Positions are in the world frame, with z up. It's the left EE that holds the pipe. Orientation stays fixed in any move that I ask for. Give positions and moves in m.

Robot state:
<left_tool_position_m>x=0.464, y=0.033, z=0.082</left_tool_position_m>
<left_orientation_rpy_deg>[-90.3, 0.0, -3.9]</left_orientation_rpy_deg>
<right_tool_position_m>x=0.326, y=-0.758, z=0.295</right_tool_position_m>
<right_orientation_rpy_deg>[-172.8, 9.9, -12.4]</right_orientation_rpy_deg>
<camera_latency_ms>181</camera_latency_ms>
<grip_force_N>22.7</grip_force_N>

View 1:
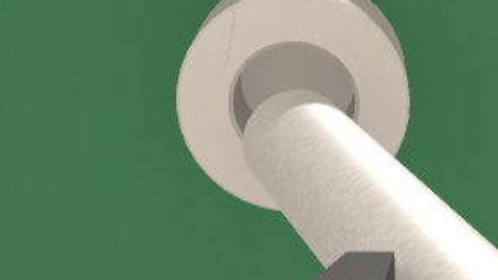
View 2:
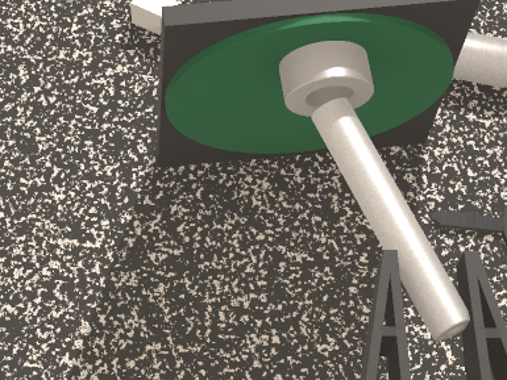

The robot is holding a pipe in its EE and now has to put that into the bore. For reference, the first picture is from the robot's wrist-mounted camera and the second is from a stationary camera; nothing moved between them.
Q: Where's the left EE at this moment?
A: x=0.464, y=0.033, z=0.082

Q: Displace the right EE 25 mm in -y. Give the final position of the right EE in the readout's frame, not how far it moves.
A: x=0.326, y=-0.783, z=0.295
